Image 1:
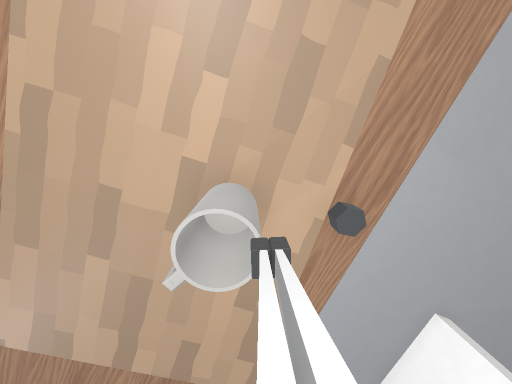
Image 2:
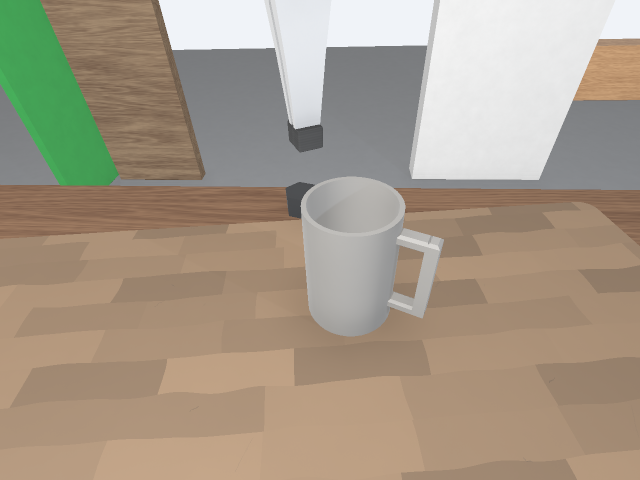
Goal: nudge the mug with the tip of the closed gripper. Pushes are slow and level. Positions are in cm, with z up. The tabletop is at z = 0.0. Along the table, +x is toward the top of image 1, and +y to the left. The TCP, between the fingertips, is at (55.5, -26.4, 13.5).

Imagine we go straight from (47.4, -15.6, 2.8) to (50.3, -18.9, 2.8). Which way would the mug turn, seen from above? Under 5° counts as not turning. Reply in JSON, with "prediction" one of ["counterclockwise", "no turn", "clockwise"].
{"prediction": "no turn"}
